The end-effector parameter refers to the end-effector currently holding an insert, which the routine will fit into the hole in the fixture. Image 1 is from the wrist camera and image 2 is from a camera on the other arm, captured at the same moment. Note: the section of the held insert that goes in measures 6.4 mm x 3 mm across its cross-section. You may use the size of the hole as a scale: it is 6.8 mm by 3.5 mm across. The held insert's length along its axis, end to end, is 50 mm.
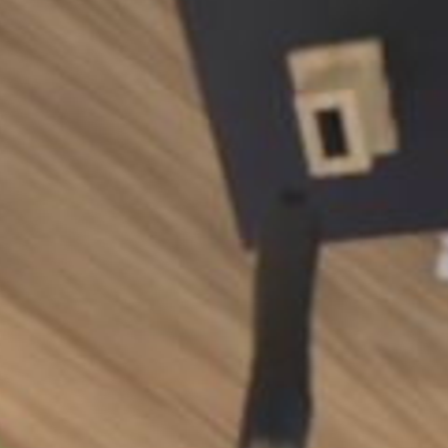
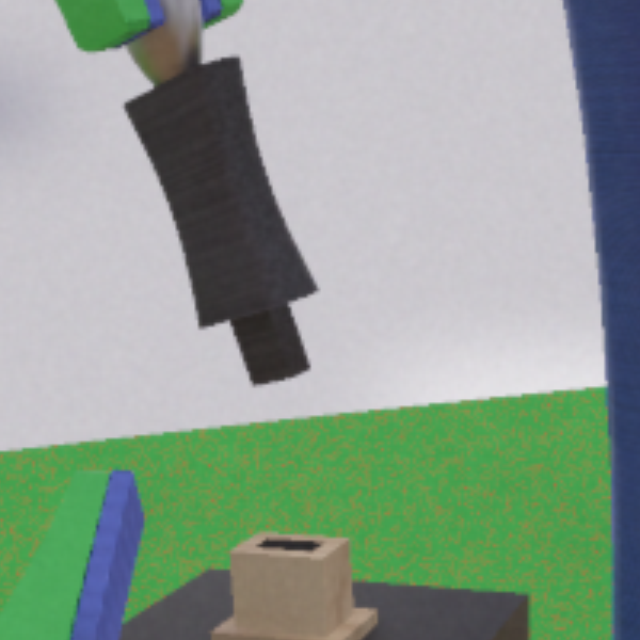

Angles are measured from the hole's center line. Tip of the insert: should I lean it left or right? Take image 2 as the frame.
Left.

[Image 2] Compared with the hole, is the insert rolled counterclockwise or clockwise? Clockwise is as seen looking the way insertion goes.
clockwise

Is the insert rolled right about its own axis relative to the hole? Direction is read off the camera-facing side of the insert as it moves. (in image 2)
no

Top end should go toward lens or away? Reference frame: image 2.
toward

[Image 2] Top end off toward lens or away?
away

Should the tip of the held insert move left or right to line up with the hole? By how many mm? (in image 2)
0.2 mm left

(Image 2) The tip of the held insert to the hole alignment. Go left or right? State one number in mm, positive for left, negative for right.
0.2

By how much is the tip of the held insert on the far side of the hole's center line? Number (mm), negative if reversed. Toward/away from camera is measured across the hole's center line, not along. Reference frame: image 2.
2.2

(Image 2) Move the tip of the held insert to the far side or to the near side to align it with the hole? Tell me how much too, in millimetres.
2.2 mm to the near side
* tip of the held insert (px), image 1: [290, 209]
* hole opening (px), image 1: [332, 133]
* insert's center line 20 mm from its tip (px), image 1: [280, 342]
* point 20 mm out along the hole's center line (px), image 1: [303, 212]
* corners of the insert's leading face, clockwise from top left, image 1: [280, 187], [307, 190], [300, 231], [274, 228]
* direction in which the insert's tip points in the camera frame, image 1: [0.08, -0.81, 0.58]
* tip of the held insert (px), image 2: [281, 378]
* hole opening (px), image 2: [289, 544]
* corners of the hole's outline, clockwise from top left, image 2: [253, 547], [268, 538], [325, 542], [312, 551]
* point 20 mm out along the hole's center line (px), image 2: [278, 357]
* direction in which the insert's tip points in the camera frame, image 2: [0.31, 0.93, 0.21]
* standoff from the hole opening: 17.5 mm
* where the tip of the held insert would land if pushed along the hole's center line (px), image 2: [291, 538]
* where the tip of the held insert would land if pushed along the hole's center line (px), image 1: [316, 141]

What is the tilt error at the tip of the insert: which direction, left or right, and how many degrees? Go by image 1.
Left, 11.5°
